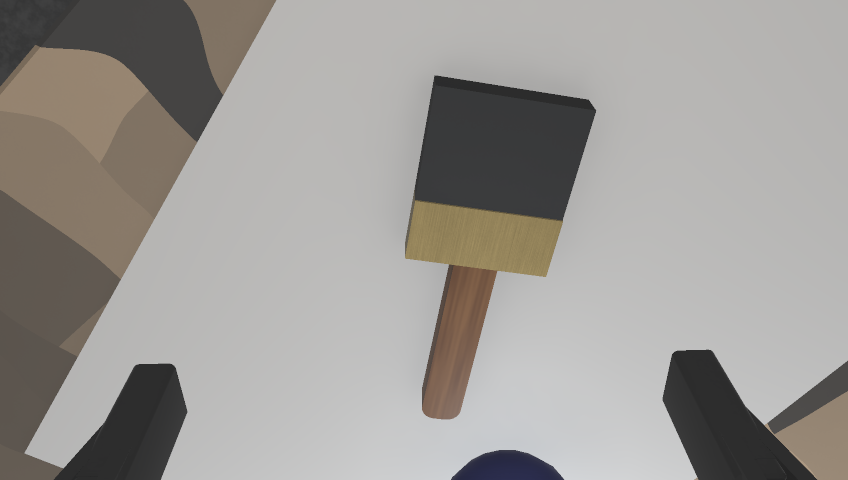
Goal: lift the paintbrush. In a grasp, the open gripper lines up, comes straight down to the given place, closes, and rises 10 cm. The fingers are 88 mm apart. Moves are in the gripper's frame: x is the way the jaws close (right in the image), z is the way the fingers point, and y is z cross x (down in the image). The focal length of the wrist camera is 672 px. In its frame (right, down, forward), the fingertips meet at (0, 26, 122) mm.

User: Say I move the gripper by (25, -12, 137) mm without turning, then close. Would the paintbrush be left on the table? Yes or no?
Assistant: Yes

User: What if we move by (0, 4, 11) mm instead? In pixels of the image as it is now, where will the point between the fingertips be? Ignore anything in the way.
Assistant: (424, 362)

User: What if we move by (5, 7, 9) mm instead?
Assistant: (449, 379)
